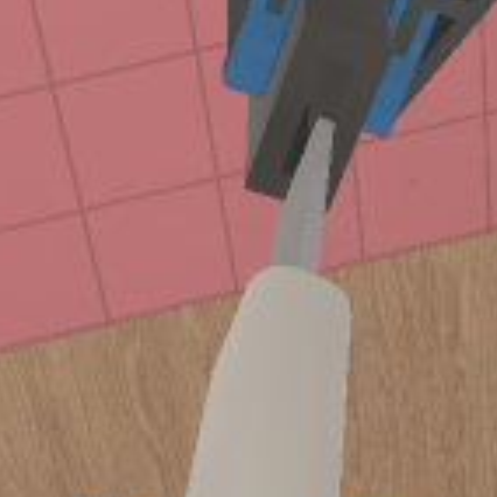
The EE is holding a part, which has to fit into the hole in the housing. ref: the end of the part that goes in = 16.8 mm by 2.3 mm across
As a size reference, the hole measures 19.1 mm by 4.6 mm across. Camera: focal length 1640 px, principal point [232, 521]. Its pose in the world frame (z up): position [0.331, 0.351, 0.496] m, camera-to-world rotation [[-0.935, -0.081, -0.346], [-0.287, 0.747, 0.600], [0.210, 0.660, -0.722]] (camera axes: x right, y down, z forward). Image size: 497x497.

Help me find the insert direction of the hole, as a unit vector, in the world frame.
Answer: [-0.25, 0.00, -0.97]
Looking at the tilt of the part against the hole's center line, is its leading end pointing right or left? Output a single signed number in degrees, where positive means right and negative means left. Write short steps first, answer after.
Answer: Leading end at [307, 153]
50 mm back along its center line: [287, 296]
If it were straight, that would be at [311, 333]
The difference has a component of 23.5 px left
At about 8.16 px/mm, that's 23.5 / 8.16 = 2.9 mm
Its rear end leans asin(2.9 / 50) = 3° that way, so its leading end points right
So: 3
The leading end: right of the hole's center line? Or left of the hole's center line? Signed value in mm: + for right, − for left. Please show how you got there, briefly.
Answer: Leading end at [307, 153], hole at [317, 120]
Gap along the axis ≈ 0.5 mm
Pushed straight in, it lands at [307, 151]
Its miss has a component of 10.2 px left
Scale that way ≈ 6.83 px/mm
Offset = 10.2 / 6.83 = 1.5 mm
So: -1.5
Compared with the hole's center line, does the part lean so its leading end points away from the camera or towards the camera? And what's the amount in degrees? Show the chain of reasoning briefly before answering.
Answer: Leading end at [307, 153]
50 mm back along its center line: [287, 296]
If it were straight, that would be at [311, 333]
The difference has a component of 35.7 px towards the camera
At about 7.04 px/mm, that's 35.7 / 7.04 = 5.1 mm
Its rear end leans asin(5.1 / 50) = 6° that way, so its leading end points away from the camera
So: 6 degrees away
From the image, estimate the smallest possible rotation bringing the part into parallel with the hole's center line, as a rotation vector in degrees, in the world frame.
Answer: [-4, -5, 1]
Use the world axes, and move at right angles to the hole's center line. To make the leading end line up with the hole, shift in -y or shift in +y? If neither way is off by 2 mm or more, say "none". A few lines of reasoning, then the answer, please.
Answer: Move right ≈ 1.5 mm, along [-0.91, -0.34, 0.23]
Move away from the camera ≈ -4.8 mm, along [-0.33, 0.94, 0.08]
y: 1.5 × -0.34 + -4.8 × 0.94 = -5.0 mm
So: -y
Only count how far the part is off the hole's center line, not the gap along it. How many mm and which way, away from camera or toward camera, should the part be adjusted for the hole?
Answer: 4.8 mm toward the camera.
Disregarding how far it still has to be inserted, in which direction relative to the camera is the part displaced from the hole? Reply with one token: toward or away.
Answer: away
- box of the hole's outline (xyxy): [280, 56, 355, 182]
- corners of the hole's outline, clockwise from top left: [325, 56], [355, 66], [309, 182], [280, 173]
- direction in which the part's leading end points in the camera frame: [0.09, -0.54, 0.84]
